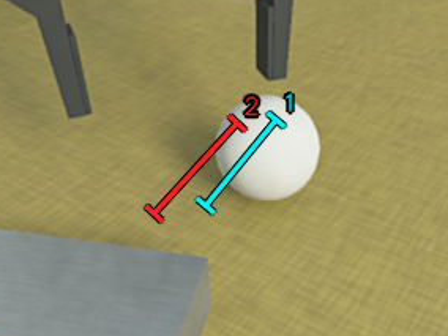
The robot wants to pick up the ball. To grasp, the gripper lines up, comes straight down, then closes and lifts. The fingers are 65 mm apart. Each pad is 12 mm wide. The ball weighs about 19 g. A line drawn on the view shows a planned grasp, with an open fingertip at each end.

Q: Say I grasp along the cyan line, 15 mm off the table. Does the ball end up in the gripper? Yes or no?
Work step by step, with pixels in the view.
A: Open fingertips: [205, 205] and [276, 119]
Way in: clear.
The fingers overlap it by 24 mm from their tips.
Width at the pads: 37 mm
Once gripped, the pads press on it about 10° from head-on.
Weight: about 19 g
Center of mass: [267, 148], 9 mm horizontally from the middle of where it's gripped
The pads can hold that.
Answer: Yes
